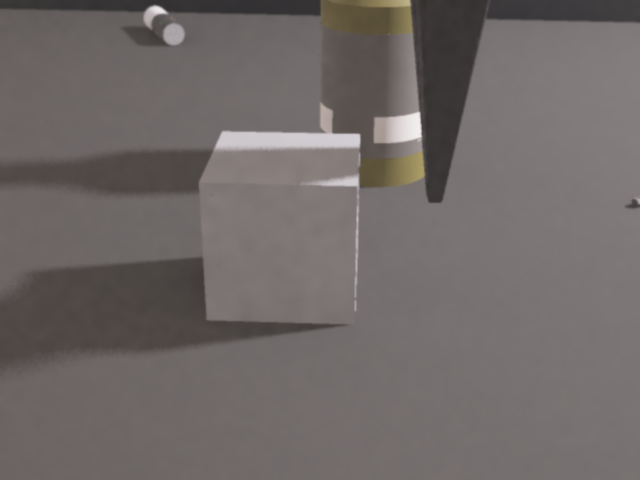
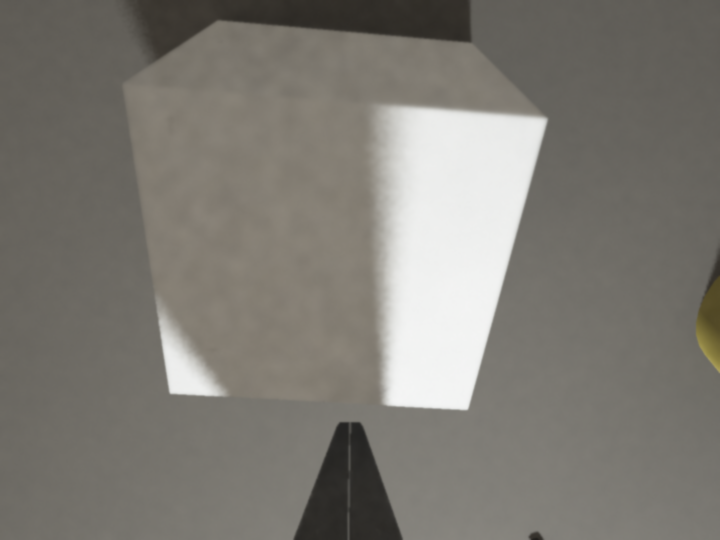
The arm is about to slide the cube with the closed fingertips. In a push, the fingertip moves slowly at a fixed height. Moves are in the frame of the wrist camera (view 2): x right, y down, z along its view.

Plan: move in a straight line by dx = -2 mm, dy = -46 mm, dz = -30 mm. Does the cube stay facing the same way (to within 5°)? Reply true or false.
true

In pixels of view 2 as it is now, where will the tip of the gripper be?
[334, 226]

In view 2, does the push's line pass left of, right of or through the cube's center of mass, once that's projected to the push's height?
Through it

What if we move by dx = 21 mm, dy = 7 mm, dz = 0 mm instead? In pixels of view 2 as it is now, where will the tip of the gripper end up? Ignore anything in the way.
[437, 456]

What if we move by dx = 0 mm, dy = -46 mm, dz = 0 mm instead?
[349, 239]

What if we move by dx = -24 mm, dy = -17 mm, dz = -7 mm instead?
[244, 365]

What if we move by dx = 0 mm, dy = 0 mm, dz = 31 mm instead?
[351, 397]

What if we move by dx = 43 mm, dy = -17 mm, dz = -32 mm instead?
[585, 387]
